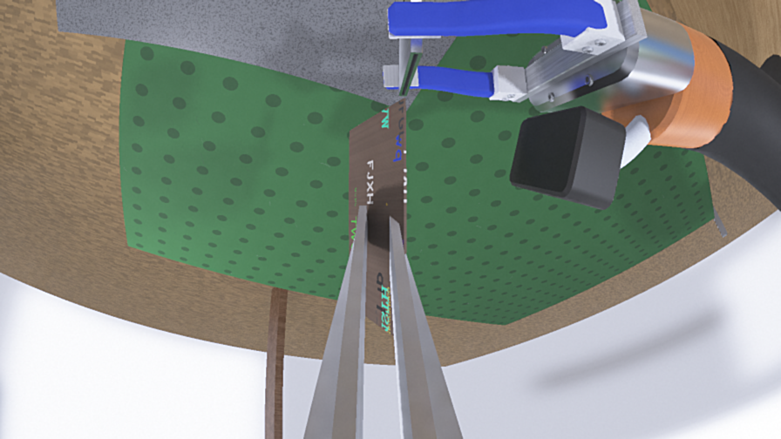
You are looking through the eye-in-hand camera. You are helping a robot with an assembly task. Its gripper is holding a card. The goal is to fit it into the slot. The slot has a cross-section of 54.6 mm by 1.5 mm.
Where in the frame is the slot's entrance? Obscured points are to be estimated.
[408, 78]

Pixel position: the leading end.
[372, 116]

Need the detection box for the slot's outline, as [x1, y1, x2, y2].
[401, 54, 418, 95]

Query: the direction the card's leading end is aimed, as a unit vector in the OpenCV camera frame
[0.00, -1.00, -0.03]

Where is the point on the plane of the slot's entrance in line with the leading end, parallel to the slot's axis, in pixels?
[373, 81]

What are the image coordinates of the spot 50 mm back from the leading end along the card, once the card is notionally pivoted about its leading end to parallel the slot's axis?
[371, 236]

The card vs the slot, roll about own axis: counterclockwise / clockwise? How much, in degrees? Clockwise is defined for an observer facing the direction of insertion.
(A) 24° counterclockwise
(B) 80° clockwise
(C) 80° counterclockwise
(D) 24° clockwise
D

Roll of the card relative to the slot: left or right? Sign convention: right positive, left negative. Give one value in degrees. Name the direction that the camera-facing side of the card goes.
24

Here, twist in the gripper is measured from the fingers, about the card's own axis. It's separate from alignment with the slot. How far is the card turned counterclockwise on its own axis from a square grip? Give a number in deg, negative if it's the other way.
-24

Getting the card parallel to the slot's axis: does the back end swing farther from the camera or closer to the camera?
farther

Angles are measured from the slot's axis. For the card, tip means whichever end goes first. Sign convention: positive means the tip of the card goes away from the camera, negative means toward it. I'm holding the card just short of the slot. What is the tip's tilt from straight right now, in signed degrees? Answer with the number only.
5

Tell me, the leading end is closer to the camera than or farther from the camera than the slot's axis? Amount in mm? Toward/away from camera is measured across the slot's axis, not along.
farther, 5 mm

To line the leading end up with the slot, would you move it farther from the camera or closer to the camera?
closer
